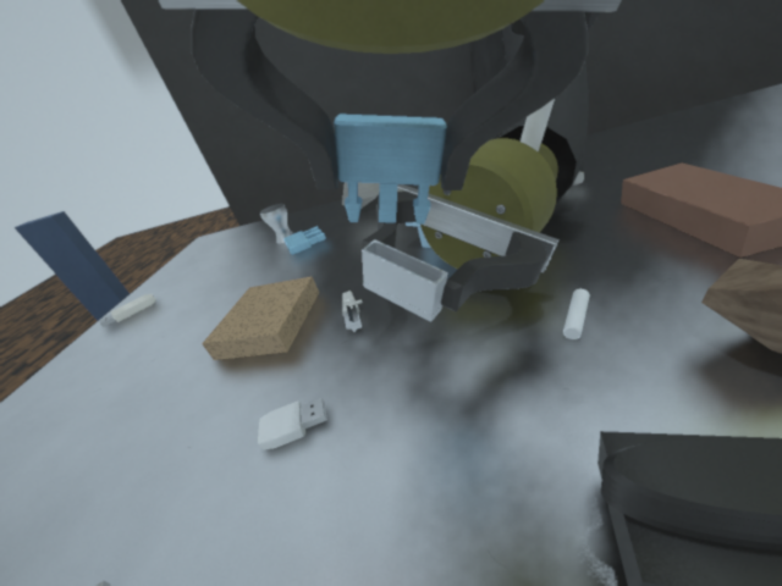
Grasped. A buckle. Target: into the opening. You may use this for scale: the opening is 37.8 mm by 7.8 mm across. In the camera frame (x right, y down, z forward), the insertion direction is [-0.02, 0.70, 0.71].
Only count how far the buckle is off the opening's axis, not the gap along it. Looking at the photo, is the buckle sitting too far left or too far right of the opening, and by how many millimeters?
Too far left, 7.8 mm

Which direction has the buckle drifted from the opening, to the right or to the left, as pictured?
It has drifted to the left.

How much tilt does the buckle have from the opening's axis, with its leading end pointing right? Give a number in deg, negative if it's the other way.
-1

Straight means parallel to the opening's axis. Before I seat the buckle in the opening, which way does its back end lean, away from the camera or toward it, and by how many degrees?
Away from the camera, by 2 degrees.

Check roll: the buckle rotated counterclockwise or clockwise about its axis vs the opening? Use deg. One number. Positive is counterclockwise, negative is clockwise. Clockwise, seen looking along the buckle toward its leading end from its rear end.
+35

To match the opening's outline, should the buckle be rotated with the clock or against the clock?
with

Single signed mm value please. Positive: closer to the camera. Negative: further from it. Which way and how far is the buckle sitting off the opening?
-11.8

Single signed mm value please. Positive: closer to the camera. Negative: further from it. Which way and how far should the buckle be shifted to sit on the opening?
11.8
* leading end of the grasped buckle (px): x=387, y=219
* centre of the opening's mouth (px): x=403, y=260
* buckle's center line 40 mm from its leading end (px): x=390, y=123
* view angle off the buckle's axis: 59 degrees
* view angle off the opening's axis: 50 degrees
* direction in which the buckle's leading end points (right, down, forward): [-0.04, 0.73, 0.68]
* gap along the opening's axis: 13.8 mm
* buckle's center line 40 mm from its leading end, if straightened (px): x=388, y=125
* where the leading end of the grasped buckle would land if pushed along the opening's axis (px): x=387, y=244
